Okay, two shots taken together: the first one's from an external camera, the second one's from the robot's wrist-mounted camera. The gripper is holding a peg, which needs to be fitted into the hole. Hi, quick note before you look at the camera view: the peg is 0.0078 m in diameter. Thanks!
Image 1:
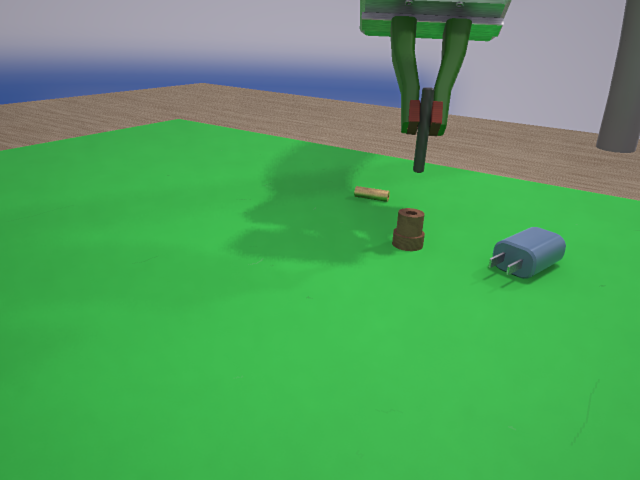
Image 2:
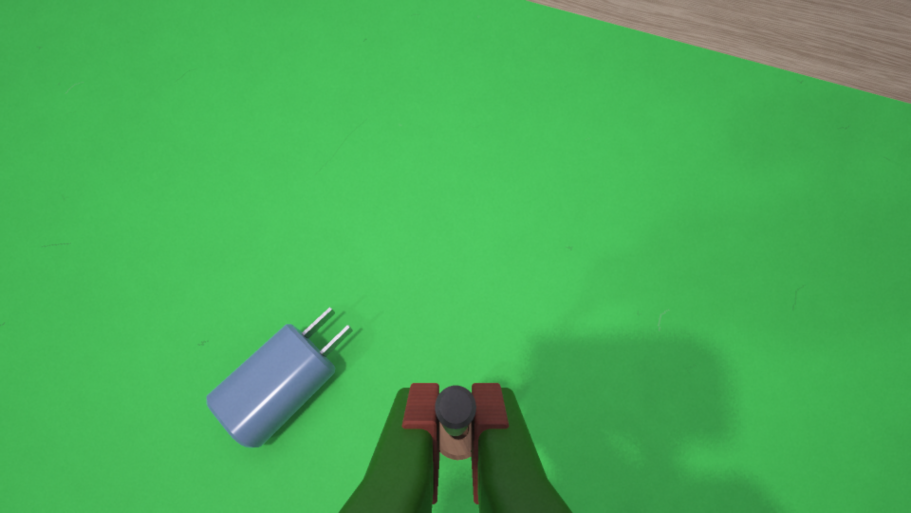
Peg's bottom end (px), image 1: [418, 171]
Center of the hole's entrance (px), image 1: [411, 212]
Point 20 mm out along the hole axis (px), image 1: [414, 186]
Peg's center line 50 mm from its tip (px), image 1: [427, 98]
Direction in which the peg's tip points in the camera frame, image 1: [-0.04, 0.91, 0.40]
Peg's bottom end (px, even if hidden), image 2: [455, 422]
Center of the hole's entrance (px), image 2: [458, 427]
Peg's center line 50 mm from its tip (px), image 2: [455, 409]
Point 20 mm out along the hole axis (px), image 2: [458, 425]
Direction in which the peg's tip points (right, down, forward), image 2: [0.00, 0.43, 0.90]
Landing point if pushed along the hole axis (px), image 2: [455, 426]
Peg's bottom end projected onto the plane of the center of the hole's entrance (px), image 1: [413, 212]

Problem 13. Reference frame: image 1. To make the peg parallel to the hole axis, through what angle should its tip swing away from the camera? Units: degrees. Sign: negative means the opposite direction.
0

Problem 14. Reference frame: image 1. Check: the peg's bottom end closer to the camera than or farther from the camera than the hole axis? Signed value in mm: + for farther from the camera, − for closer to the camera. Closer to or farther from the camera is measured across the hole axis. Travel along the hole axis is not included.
-0.3

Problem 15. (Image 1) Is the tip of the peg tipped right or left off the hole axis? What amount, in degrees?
0°

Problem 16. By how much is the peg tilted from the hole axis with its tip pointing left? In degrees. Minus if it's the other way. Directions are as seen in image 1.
0
